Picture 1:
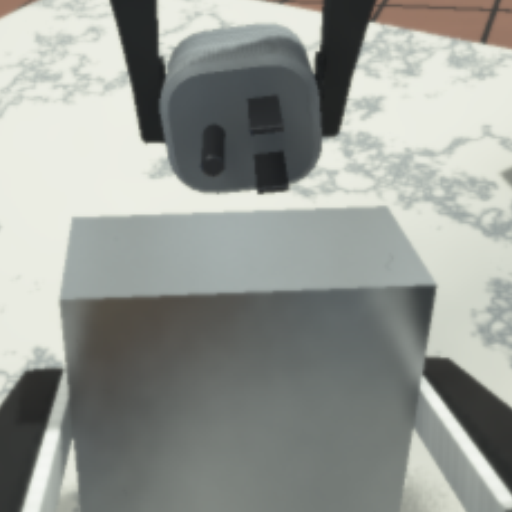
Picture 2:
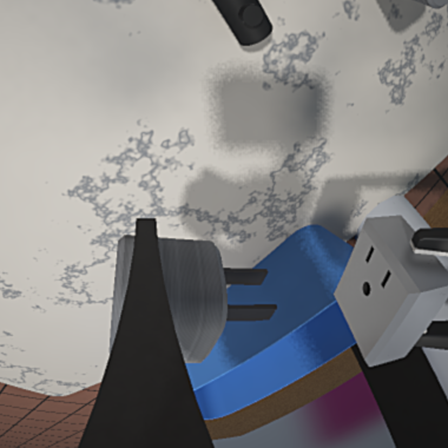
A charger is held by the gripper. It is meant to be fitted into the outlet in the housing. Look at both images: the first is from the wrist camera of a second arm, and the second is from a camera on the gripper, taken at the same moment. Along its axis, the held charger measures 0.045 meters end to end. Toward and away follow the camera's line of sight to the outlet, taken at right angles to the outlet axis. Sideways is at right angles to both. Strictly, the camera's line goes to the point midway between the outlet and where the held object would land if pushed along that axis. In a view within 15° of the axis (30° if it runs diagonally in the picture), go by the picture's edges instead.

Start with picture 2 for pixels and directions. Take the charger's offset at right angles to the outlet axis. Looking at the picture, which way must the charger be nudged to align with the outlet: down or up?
Up
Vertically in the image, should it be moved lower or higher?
Higher
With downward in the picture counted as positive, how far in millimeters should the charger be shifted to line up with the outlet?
-4.2 mm
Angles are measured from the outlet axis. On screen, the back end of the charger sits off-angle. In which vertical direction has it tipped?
Up
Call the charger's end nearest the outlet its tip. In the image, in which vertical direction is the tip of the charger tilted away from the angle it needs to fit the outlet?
Down
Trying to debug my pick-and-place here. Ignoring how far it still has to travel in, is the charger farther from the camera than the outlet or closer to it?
Closer
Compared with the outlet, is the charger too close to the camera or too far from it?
Too close
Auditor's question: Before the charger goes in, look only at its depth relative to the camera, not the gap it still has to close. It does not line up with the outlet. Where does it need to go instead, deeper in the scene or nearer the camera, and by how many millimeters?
Deeper in the scene, 3.6 mm
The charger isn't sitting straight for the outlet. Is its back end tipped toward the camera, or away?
Toward
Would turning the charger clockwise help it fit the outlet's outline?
No.
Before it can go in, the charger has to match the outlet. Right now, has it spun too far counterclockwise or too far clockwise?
clockwise
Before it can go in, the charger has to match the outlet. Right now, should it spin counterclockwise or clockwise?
counterclockwise
